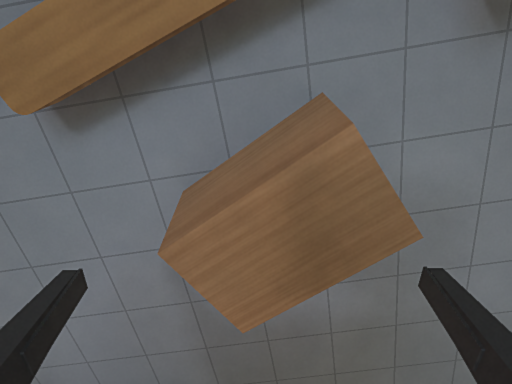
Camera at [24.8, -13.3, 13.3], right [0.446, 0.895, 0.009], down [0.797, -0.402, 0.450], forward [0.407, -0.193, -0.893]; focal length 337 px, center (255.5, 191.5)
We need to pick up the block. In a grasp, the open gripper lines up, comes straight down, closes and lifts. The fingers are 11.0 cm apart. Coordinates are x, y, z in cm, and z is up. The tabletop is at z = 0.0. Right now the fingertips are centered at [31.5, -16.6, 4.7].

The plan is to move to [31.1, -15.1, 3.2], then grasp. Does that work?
Yes.

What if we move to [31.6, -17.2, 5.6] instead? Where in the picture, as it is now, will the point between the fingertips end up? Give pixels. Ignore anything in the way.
[240, 307]

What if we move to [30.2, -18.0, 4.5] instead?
[198, 262]

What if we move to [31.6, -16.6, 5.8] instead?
[256, 305]

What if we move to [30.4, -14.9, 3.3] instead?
[285, 211]

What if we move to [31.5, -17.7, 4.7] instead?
[225, 288]

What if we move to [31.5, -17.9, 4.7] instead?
[219, 290]

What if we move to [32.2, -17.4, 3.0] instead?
[245, 268]

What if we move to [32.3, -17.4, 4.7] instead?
[243, 301]
